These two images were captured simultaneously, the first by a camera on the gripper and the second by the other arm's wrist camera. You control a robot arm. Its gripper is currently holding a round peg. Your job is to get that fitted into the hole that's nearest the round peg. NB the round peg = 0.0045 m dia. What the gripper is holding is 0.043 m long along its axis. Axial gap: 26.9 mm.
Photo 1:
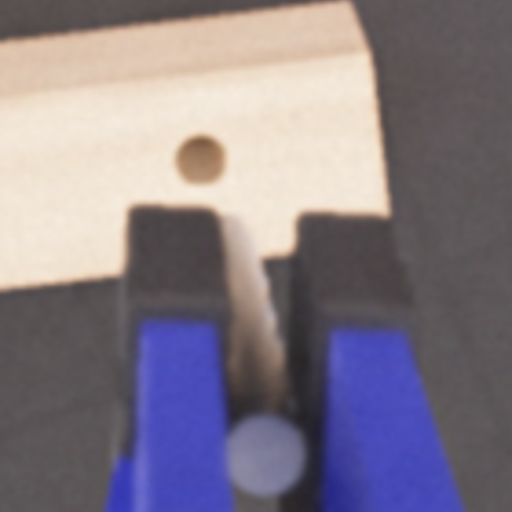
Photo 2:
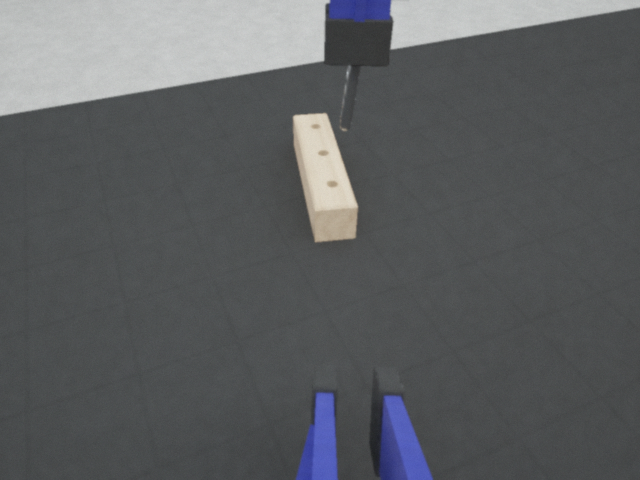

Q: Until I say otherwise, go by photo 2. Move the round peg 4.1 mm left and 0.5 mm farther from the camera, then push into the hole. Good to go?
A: No. Swing the round peg's back end 5° left, pivoting on its tip. Then make that move, and push it straight in.
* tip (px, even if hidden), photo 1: [224, 233]
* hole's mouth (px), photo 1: [200, 162]
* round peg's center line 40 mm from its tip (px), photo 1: [260, 432]
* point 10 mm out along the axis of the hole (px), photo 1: [205, 202]
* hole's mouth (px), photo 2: [332, 183]
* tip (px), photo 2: [344, 129]
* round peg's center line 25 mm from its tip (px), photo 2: [353, 69]
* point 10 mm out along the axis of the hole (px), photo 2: [333, 164]
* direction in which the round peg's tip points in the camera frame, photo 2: [-0.10, 0.73, 0.67]
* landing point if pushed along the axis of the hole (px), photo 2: [341, 184]
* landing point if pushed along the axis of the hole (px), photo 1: [210, 119]
